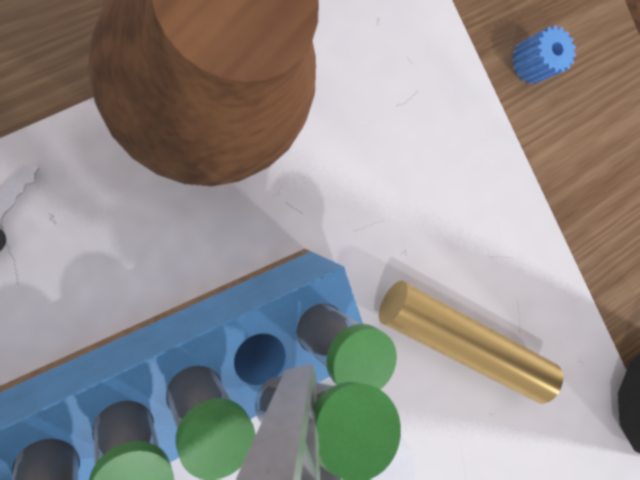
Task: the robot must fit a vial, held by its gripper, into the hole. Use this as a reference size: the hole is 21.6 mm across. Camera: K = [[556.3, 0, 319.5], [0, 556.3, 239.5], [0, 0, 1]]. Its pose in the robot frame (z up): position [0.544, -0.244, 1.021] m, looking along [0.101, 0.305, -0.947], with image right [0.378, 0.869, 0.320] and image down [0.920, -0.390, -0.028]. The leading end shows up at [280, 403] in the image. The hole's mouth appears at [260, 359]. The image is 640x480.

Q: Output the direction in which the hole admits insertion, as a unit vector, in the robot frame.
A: [-0.20, 0.00, -0.98]
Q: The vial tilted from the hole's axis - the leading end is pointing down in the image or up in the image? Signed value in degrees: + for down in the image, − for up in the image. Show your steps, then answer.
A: Leading end at [280, 403]
50 mm back along its center line: [328, 420]
If it were straight, that would be at [334, 473]
The difference has a component of 48.9 px up in the image
At about 3.07 px/mm, that's 48.9 / 3.07 = 15.9 mm
Its back end leans asin(15.9 / 50) = 19° that way, so its leading end points down in the image
Final answer: 19
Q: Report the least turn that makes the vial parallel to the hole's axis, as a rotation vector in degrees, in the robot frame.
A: [5, 18, -1]
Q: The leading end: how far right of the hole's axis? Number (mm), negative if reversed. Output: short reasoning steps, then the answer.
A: Leading end at [280, 403], hole at [260, 359]
Gap along the axis ≈ 13.9 mm
Pushed straight in, it lands at [269, 389]
Its miss has a component of 8.6 px right
Scale that way ≈ 2.42 px/mm
Offset = 8.6 / 2.42 = 3.6 mm
Final answer: 3.6
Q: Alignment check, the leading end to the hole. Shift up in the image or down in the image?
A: up
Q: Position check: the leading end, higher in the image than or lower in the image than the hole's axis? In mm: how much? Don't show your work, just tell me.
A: lower, 13.2 mm
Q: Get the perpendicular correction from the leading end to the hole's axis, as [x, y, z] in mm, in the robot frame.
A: [-13.4, 1.1, 2.7]
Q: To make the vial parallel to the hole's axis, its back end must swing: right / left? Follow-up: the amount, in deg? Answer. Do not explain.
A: right, 1°
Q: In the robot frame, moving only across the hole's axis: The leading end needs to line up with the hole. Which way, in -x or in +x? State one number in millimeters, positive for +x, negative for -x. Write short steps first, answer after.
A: Move right ≈ -3.6 mm, along [0.33, 0.94, -0.07]
Move down in the image ≈ -13.2 mm, along [0.92, -0.33, -0.18]
x: -3.6 × 0.33 + -13.2 × 0.92 = -13.3 mm
Final answer: -13.3
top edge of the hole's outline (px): [259, 333]
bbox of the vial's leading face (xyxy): [256, 378, 303, 428]
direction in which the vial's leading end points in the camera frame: [-0.35, 0.17, 0.92]
